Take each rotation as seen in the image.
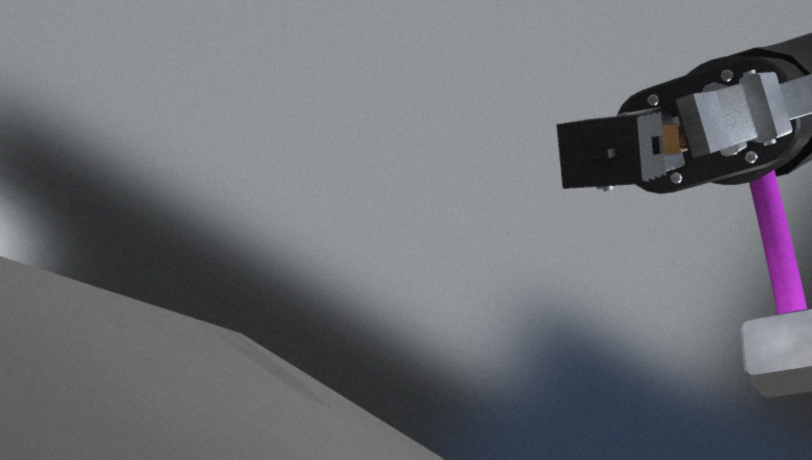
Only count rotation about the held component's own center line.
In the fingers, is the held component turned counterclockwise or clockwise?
clockwise
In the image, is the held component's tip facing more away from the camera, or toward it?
toward
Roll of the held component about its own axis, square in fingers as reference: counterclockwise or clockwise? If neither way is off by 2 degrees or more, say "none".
clockwise
